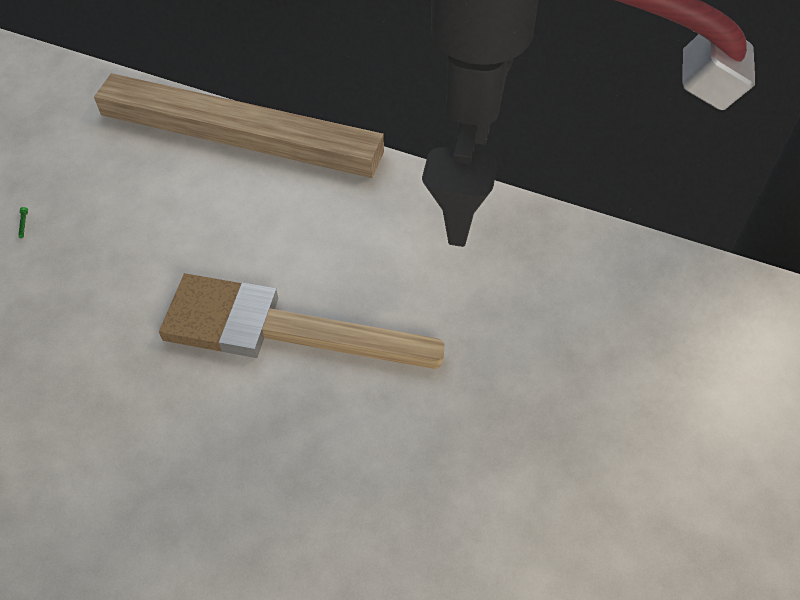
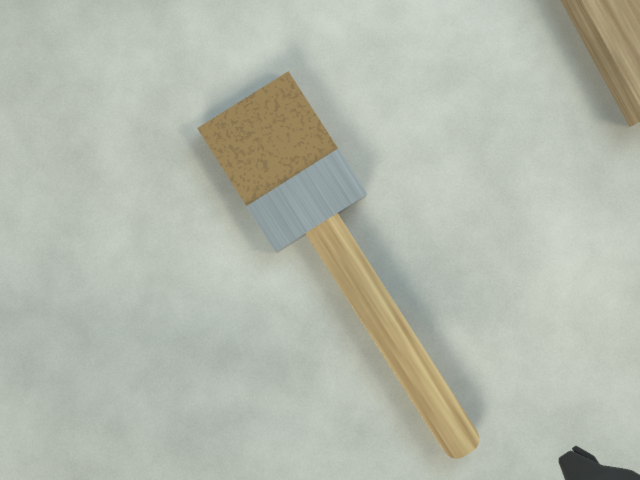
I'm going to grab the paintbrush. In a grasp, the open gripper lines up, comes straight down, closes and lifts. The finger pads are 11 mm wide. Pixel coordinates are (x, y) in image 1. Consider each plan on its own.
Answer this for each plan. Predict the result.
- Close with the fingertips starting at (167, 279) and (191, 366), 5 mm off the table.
It slips out as the fingers close.
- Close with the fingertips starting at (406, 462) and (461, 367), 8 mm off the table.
The fingers miss it, and close on air.
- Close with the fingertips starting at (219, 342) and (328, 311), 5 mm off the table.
A finger hits the paintbrush on the way in.
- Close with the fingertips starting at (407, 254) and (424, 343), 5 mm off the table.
A finger hits the paintbrush on the way in.
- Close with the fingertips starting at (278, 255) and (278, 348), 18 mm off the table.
The fingers miss it, and close on air.
